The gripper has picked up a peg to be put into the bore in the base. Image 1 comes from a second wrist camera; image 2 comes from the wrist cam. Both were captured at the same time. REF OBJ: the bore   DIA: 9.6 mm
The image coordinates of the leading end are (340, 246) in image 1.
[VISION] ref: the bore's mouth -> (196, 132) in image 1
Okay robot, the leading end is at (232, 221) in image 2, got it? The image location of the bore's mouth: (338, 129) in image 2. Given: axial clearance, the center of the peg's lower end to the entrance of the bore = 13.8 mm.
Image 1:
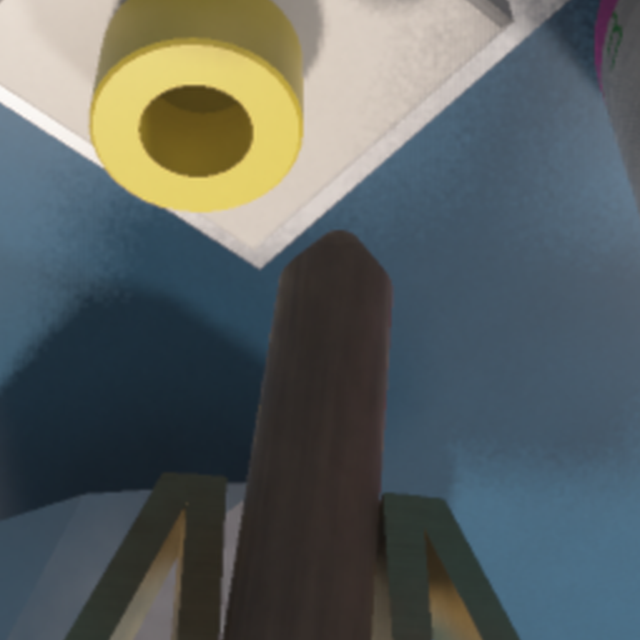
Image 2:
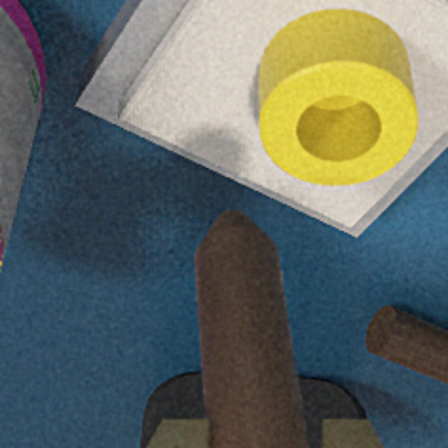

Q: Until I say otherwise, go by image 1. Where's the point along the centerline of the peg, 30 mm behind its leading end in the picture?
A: (305, 564)
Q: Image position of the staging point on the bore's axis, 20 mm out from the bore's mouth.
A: (182, 293)
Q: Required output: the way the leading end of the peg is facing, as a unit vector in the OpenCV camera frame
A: [0.09, -0.61, 0.79]
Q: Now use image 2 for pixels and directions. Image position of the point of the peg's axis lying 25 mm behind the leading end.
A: (255, 427)
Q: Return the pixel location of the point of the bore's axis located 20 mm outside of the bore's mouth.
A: (349, 260)
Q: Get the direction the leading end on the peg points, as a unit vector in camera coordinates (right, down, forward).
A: [-0.10, -0.70, 0.71]
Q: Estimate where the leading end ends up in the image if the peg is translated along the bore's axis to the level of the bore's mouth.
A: (235, 135)
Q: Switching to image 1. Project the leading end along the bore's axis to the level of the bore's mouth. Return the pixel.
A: (335, 140)
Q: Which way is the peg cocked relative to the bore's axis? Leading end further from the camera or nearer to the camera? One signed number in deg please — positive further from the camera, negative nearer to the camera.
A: 1
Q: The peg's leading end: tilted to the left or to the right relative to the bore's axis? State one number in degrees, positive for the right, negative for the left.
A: 6
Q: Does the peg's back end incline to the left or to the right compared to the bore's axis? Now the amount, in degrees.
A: Left, 6 deg
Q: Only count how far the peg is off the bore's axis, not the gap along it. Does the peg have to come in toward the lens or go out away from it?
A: in
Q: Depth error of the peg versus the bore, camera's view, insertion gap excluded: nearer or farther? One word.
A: farther
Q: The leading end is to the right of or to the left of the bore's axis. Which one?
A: Right
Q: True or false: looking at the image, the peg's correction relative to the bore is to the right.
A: False
